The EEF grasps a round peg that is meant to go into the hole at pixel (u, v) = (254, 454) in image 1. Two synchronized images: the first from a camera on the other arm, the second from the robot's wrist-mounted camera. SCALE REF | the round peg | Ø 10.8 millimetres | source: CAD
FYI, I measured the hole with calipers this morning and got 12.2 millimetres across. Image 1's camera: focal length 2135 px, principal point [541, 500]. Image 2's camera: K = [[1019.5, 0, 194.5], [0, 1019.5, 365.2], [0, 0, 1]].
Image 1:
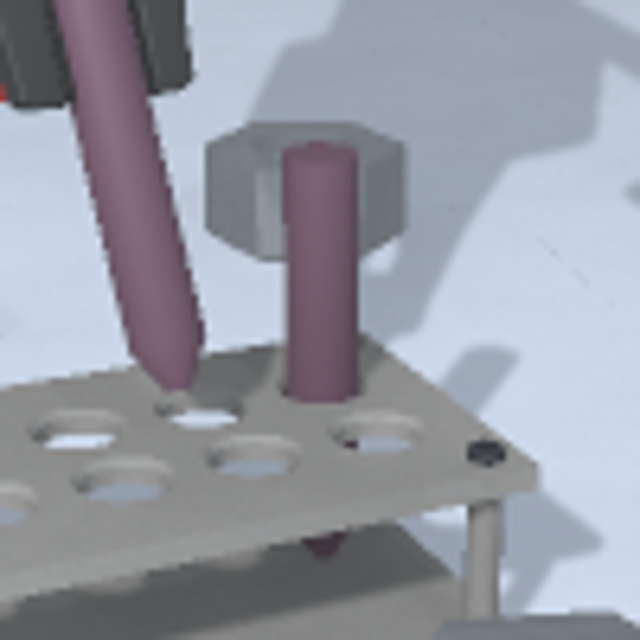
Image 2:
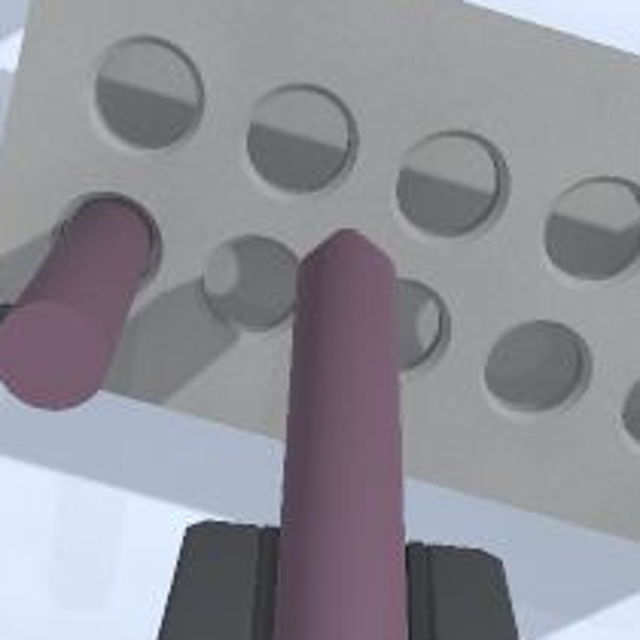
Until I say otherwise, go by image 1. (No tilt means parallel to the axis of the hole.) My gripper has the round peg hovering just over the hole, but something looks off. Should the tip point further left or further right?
Further left.

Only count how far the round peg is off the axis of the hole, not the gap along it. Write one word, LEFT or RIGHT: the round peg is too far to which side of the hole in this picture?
LEFT

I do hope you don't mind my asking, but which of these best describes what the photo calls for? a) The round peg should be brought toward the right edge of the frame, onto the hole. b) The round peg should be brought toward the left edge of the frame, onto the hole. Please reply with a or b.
a

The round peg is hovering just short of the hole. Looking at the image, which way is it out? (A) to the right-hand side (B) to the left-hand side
B

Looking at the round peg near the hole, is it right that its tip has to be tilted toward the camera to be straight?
No

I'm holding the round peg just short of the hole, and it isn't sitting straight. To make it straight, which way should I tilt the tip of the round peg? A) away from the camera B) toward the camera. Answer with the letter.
A

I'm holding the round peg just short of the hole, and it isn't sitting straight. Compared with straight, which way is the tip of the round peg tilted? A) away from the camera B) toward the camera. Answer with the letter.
B

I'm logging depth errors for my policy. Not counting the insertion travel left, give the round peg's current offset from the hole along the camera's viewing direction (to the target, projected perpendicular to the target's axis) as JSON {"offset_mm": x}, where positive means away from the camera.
{"offset_mm": 3.9}

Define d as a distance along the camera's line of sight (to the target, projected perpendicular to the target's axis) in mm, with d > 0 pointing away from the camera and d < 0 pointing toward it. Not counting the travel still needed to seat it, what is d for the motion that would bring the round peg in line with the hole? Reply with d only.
-3.9
